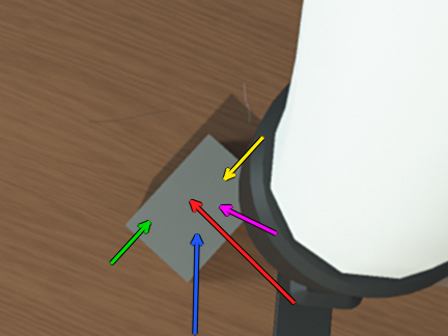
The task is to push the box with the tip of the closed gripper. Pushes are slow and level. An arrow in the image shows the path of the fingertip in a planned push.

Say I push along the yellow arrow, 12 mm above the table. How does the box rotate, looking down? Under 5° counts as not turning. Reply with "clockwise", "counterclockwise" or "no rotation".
no rotation
